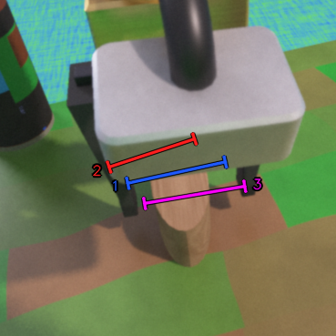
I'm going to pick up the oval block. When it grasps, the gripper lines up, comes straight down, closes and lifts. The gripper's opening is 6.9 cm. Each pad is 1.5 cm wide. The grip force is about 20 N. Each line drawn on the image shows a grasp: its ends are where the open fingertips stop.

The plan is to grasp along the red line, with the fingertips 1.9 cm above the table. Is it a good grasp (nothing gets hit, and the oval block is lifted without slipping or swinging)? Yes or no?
No
